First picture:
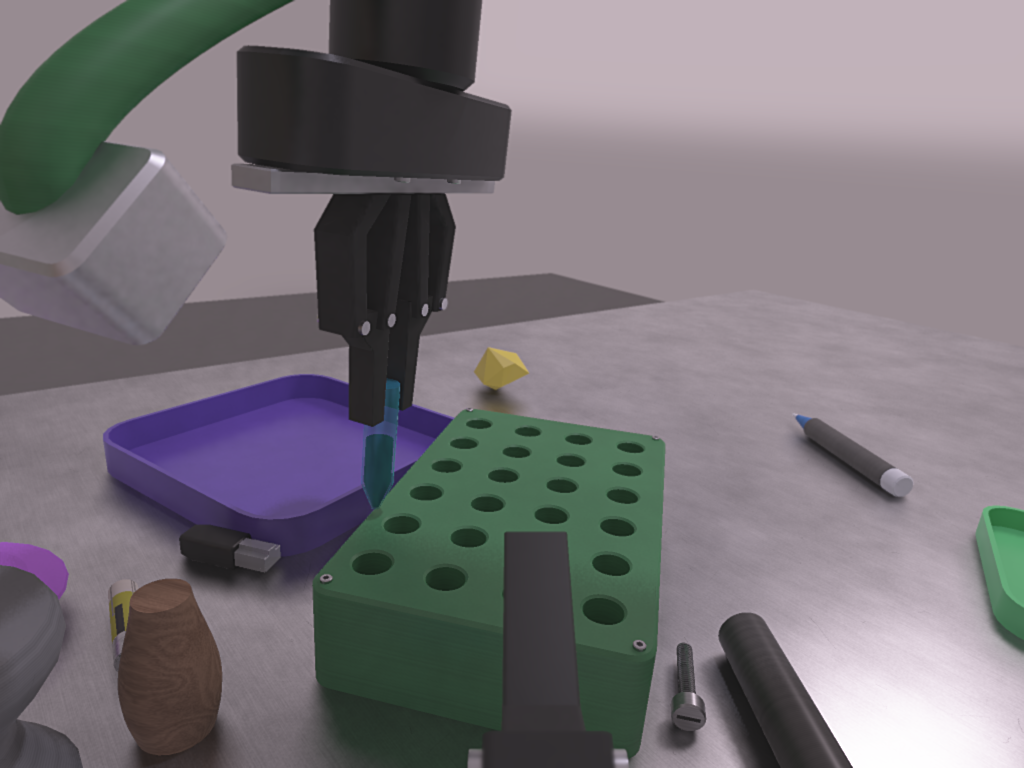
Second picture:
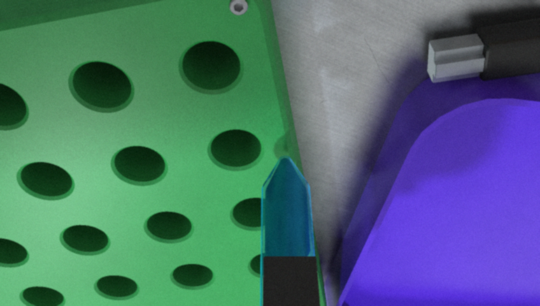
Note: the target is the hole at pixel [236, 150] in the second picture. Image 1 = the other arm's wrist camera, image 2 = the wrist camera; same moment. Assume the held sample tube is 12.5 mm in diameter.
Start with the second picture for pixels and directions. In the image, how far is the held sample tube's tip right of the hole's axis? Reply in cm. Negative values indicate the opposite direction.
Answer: 1.32

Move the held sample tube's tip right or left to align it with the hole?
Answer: left

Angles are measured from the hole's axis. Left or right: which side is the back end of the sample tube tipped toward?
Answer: Left

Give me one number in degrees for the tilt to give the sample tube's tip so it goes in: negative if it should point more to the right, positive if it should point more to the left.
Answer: +3°

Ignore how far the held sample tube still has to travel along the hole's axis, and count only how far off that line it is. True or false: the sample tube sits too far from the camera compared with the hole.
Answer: True

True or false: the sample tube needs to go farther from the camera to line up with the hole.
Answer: False
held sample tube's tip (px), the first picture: [375, 507]
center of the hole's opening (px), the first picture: [401, 523]
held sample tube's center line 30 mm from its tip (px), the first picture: [379, 439]
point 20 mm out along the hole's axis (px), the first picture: [402, 477]
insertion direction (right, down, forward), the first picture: [-0.07, 0.94, 0.33]
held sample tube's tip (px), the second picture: [284, 159]
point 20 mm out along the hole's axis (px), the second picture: [236, 206]
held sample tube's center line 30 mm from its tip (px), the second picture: [287, 250]
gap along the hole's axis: 0.23 cm
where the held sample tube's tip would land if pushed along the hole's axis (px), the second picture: [284, 153]
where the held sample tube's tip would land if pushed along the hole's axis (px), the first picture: [375, 512]

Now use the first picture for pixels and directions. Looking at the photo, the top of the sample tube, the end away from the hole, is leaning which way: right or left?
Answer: right

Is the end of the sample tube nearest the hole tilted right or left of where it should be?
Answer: left
